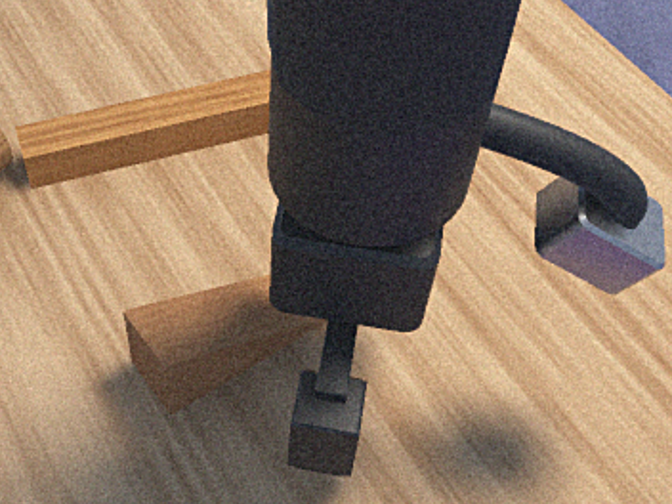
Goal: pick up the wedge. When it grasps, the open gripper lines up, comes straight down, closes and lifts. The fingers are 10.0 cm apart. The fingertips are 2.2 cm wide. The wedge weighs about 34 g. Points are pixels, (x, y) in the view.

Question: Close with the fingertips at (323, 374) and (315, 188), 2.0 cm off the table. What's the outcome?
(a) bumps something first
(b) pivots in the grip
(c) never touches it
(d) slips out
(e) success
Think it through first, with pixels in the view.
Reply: Way in: clear.
Between the pads: nothing. They close 0.9 cm short of it.
Answer: c
